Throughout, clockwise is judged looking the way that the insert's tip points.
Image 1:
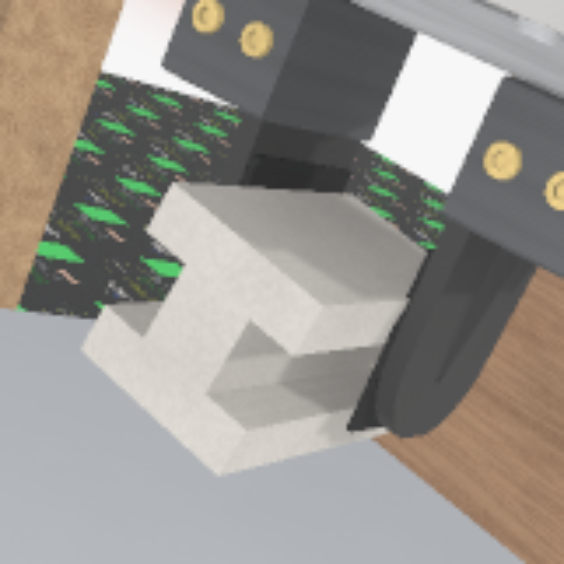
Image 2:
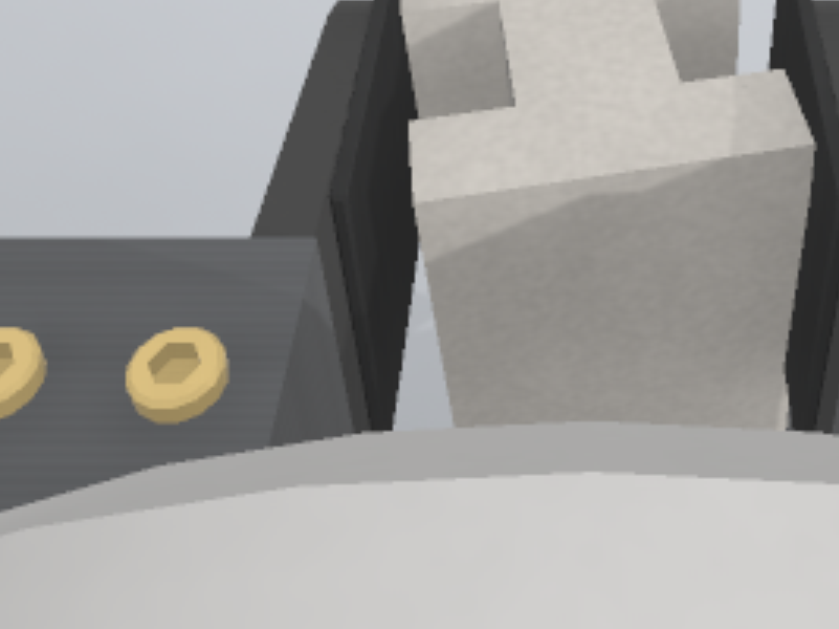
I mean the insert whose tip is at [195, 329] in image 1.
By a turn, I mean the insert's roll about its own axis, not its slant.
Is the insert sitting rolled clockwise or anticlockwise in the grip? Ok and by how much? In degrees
Anticlockwise, 9°

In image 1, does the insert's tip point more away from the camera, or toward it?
Toward

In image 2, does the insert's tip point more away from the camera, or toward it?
Away
